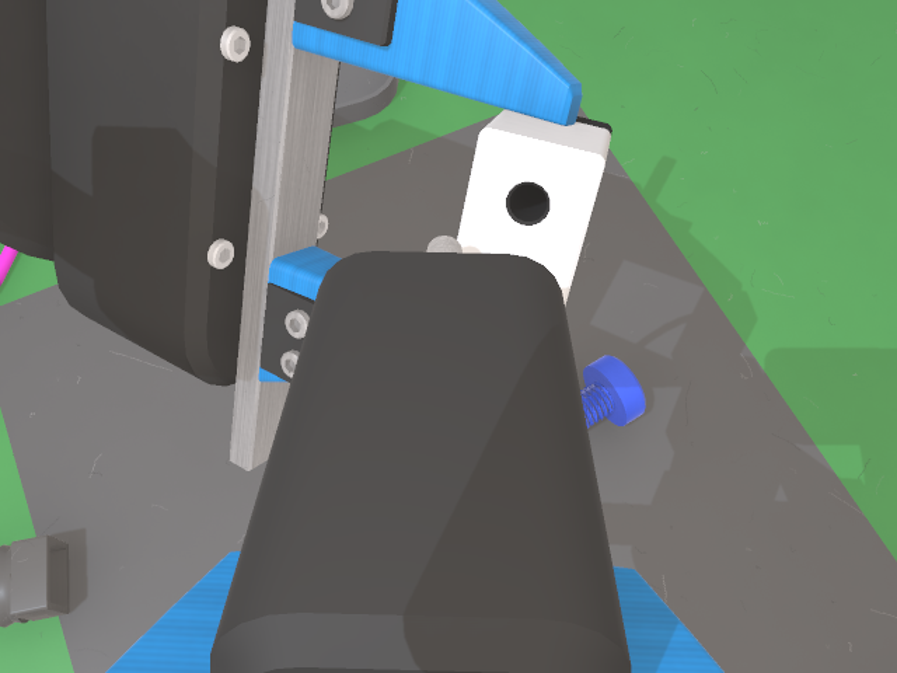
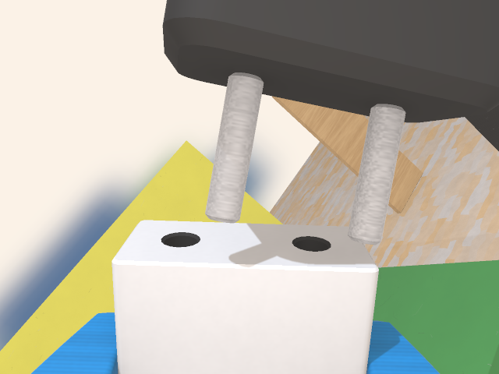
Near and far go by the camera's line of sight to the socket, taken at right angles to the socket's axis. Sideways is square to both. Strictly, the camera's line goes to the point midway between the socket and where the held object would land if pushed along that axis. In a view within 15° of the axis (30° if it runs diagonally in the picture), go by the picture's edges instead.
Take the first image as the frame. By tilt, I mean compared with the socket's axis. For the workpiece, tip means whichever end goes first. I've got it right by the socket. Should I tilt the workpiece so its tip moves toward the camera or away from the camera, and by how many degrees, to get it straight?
Tip away from the camera, 5°
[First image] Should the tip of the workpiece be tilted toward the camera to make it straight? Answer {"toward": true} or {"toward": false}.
{"toward": false}
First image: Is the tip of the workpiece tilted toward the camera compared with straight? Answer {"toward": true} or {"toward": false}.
{"toward": true}
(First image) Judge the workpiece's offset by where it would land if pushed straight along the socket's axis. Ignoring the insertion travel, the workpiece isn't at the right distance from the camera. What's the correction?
Bring it closer to the camera.
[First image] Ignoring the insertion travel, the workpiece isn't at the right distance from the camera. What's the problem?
It's too far from the camera.
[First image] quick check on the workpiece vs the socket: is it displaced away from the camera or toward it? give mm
away from the camera, 8 mm
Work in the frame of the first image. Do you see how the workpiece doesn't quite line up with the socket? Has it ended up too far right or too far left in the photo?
It's ended up too far left.
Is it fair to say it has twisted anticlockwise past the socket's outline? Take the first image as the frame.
Yes
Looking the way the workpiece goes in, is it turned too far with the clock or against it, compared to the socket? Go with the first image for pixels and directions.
Against it
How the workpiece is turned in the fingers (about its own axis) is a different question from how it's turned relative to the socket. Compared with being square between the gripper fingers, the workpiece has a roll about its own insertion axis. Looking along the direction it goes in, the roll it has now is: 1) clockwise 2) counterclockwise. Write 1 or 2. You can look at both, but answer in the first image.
2
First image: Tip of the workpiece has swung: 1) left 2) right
1
